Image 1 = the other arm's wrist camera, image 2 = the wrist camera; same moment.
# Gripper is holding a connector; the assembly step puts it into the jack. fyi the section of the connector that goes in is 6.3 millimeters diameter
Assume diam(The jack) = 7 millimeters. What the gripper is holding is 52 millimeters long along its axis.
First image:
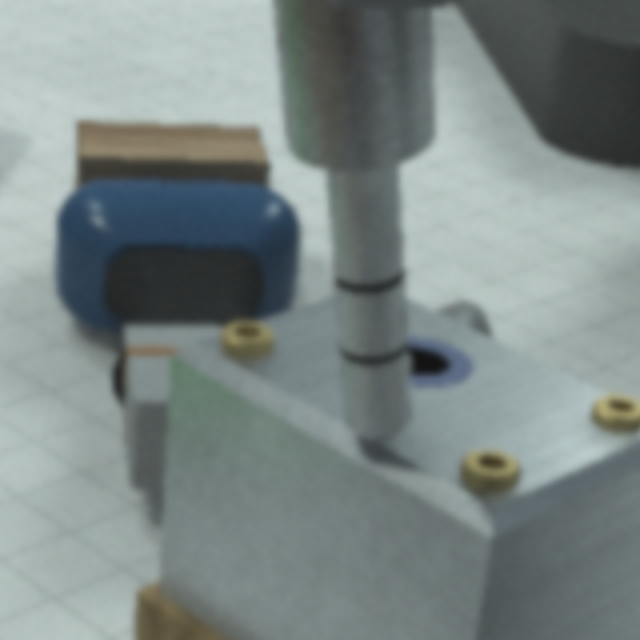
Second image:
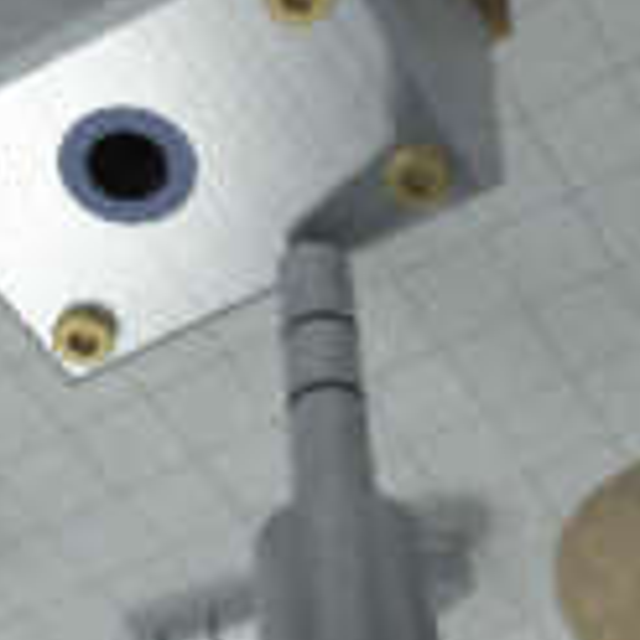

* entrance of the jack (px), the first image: (417,361)
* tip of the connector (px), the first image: (378,426)
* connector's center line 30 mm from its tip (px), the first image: (360,135)
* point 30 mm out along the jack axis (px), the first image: (455,73)
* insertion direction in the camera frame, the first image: [-0.07, 0.84, 0.54]
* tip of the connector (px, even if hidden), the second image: (313,260)
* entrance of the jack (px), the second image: (127,166)
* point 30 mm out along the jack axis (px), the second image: (80,387)
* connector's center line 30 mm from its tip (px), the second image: (339,543)
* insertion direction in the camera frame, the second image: [-0.03, -0.58, 0.82]
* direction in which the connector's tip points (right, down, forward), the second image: [-0.11, -0.72, 0.69]
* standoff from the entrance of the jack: 1.0 mm
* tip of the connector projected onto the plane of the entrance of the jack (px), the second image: (313,254)
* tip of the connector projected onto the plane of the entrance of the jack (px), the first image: (377,436)

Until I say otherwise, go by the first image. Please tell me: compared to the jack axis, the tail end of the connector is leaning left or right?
left

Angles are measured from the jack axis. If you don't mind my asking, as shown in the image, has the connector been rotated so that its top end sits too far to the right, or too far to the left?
Its top end sits 8° too far to the left.

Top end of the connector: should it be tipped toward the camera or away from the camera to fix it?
away

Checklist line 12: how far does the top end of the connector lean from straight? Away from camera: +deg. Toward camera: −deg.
-8°

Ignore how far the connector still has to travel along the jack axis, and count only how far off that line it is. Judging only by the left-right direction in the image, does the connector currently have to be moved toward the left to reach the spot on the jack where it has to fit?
No

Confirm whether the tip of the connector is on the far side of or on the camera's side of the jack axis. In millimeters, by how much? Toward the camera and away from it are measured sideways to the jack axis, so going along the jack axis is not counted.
camera's side, 17.2 mm

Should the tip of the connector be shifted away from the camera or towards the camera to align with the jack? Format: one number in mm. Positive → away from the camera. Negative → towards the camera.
+17.2

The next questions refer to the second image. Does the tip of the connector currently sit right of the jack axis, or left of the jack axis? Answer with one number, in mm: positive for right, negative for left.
+16.2

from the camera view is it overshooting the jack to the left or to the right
to the right
